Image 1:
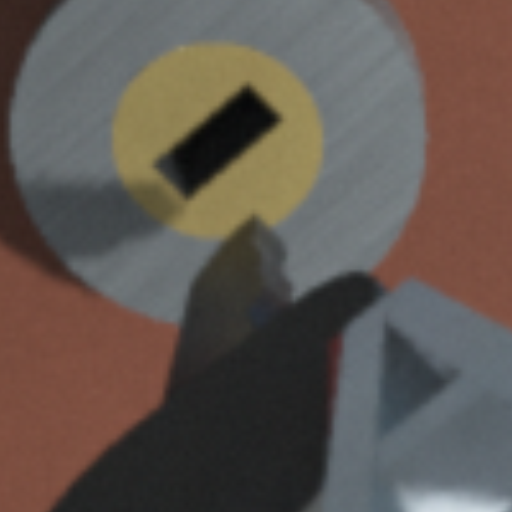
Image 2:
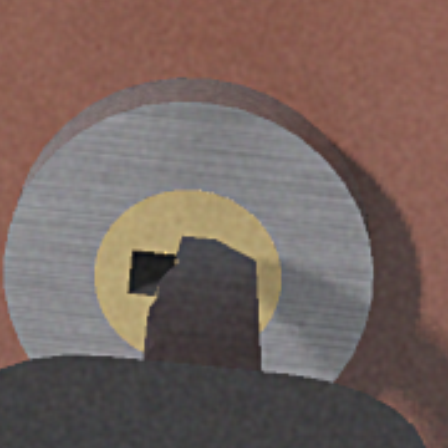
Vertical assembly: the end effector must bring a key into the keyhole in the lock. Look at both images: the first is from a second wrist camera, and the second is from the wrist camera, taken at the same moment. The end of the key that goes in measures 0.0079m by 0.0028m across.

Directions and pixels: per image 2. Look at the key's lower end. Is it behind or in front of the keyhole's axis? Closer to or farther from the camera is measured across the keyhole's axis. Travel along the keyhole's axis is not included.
in front

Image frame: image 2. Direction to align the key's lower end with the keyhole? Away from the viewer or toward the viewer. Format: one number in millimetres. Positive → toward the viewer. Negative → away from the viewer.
-5

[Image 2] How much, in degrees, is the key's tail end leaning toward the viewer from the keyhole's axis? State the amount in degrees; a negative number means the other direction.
-1

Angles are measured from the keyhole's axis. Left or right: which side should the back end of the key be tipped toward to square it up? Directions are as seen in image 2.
Left

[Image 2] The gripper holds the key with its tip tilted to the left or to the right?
The tip is tilted to the left.

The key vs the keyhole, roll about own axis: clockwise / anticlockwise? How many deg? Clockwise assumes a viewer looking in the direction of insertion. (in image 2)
0 deg
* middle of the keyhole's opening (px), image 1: [217, 142]
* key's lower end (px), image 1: [256, 239]
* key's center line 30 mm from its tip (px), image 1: [209, 480]
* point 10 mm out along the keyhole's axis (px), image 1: [206, 201]
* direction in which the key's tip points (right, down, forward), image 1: [0.11, -0.27, 0.96]
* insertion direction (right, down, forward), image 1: [0.08, -0.26, 0.96]
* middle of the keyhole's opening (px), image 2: [187, 277]
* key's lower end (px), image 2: [196, 255]
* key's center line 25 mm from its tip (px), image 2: [193, 428]
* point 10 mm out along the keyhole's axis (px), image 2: [182, 334]
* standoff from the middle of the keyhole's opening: 7 mm
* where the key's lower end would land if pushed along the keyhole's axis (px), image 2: [200, 218]
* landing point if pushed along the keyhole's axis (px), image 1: [261, 196]
